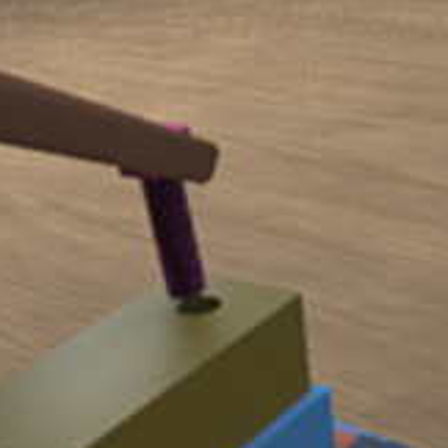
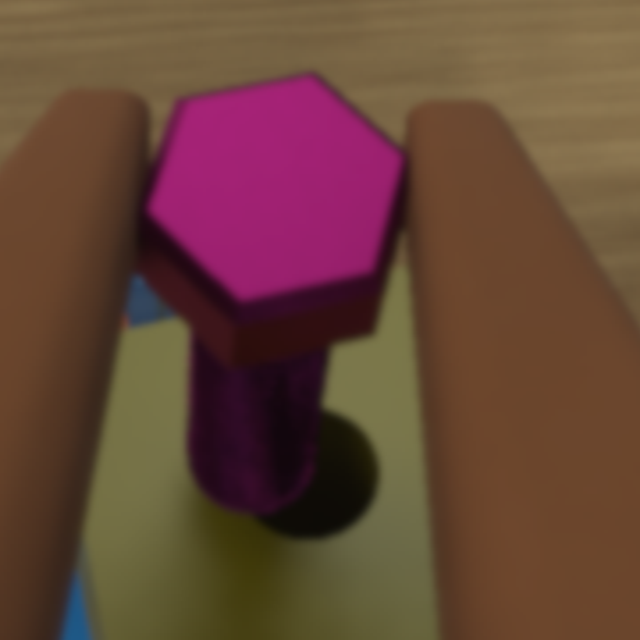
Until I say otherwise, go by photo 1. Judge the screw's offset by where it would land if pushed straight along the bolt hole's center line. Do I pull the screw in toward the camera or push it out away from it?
Pull it in toward the camera, 3.1 mm.
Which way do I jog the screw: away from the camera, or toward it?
toward
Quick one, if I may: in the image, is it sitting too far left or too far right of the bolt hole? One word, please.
left
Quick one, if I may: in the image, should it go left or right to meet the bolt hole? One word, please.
right
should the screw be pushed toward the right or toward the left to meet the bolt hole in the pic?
toward the right
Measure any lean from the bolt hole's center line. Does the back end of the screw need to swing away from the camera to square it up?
Yes
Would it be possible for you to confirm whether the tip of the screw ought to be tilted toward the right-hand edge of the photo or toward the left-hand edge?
It ought to be tilted toward the left-hand edge.
